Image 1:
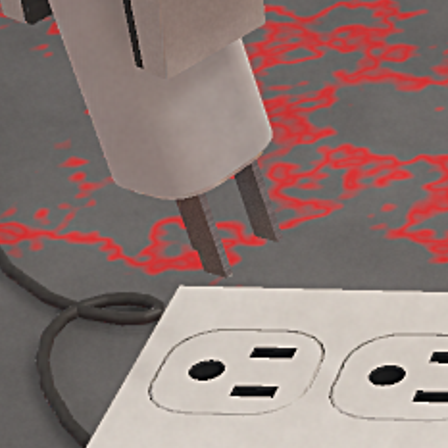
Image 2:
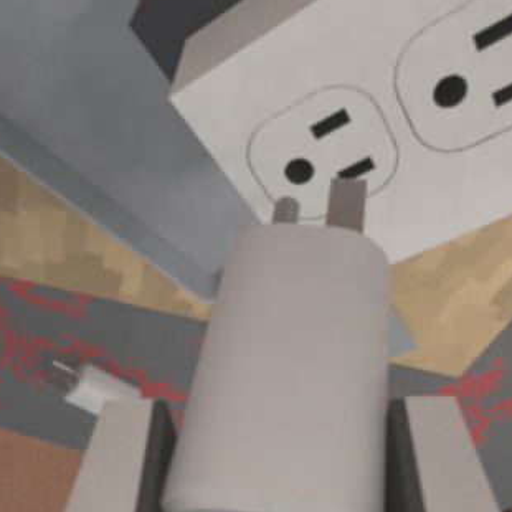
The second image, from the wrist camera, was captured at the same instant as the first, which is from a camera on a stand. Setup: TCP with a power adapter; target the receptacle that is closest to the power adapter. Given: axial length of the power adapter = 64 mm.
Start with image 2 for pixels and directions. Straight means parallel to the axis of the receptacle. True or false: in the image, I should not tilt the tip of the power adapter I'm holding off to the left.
False
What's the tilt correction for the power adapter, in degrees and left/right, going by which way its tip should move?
8° left
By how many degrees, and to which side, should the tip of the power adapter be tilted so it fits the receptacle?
8° to the left
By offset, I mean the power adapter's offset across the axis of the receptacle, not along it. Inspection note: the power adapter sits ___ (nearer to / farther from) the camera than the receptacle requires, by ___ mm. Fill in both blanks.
Nearer to, 3.9 mm
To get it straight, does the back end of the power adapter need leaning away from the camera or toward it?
Toward the camera
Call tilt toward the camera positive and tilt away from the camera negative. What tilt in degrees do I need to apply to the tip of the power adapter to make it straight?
-4°
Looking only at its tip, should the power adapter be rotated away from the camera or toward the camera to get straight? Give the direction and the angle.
Away from the camera, 4°
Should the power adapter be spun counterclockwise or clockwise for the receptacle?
Counterclockwise
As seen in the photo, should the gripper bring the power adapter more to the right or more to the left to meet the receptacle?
It should bring it more to the right.
